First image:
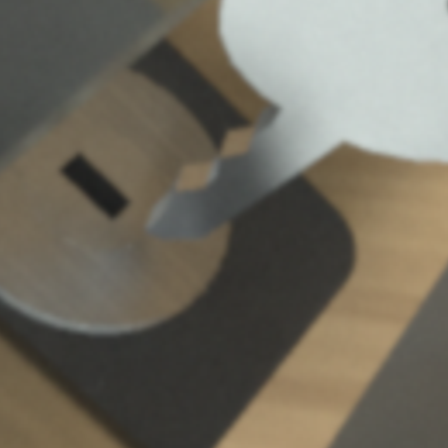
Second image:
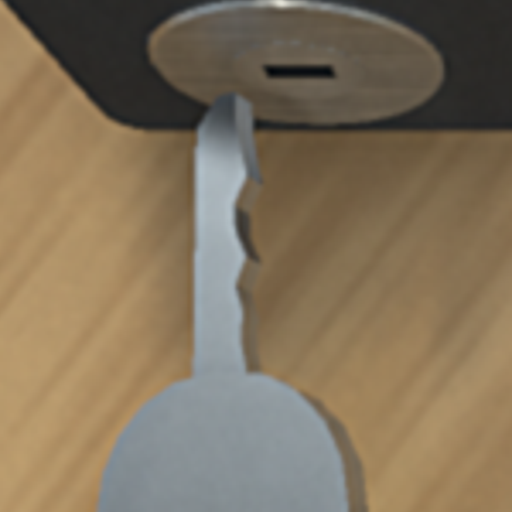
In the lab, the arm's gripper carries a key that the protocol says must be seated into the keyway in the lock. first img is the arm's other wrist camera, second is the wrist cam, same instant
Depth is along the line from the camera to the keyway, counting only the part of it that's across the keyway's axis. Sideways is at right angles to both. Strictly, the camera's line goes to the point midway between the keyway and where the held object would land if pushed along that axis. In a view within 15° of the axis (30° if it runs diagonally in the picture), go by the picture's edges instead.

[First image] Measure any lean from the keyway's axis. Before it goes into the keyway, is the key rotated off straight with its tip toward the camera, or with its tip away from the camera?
It's rotated with its tip away from the camera.

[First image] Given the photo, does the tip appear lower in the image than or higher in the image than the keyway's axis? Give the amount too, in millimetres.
6.0 mm lower

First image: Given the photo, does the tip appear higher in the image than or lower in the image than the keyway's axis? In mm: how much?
6.0 mm lower

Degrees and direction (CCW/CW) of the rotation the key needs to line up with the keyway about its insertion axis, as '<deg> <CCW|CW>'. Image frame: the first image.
22 CW

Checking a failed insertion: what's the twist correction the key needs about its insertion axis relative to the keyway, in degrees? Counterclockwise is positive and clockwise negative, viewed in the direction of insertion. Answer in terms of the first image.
-22°
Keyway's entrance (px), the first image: [95, 186]
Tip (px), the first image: [158, 223]
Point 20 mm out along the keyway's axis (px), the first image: [214, 90]
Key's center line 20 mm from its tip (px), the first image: [277, 136]
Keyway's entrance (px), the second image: [299, 71]
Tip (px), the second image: [234, 99]
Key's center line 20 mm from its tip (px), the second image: [231, 311]
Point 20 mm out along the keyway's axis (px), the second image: [299, 284]
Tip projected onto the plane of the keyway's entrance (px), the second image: [234, 70]
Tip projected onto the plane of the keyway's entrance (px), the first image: [143, 235]

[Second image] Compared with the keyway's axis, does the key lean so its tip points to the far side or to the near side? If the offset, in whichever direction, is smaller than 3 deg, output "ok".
ok

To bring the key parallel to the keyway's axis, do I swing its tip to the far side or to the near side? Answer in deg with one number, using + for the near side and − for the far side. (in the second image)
2
